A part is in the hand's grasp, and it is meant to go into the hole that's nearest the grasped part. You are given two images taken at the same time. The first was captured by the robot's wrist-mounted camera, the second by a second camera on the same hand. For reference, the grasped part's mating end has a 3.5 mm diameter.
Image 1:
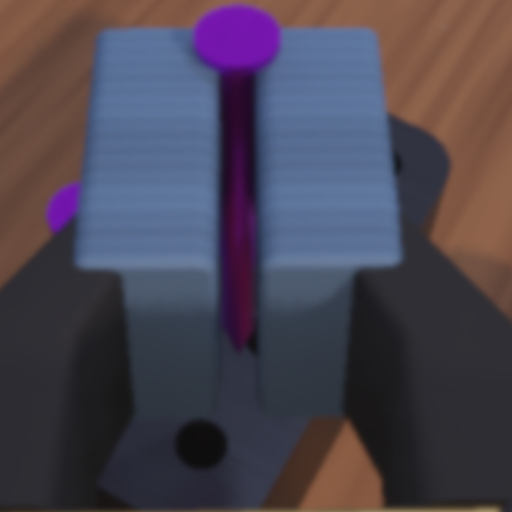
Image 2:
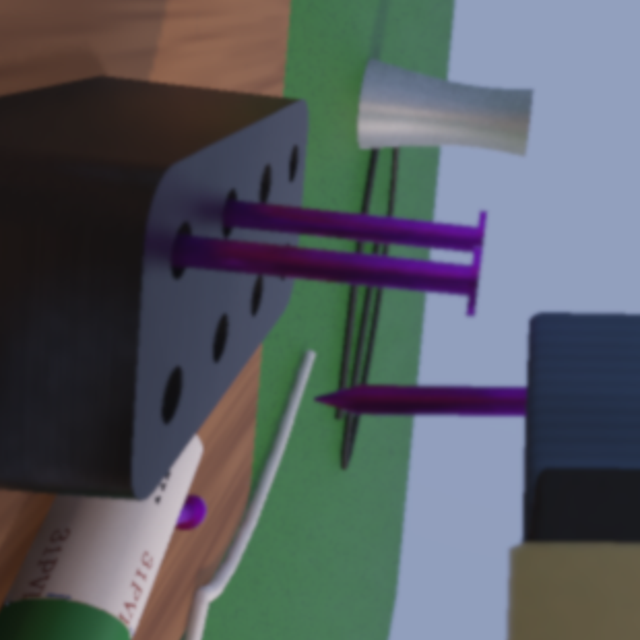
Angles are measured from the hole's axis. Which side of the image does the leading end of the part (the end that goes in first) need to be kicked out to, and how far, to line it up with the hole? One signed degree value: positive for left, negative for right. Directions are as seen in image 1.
5°

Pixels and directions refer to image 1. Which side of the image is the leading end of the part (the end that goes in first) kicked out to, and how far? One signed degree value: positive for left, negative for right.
-5°

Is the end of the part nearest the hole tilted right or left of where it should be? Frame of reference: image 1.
right

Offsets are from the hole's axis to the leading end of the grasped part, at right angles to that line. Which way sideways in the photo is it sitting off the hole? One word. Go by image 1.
right

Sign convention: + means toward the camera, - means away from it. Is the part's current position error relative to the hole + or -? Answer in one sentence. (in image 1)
The error is -.

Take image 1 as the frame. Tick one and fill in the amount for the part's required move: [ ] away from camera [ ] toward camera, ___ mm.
Toward camera, 4 mm

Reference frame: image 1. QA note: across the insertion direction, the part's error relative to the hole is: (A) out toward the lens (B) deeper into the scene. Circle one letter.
B
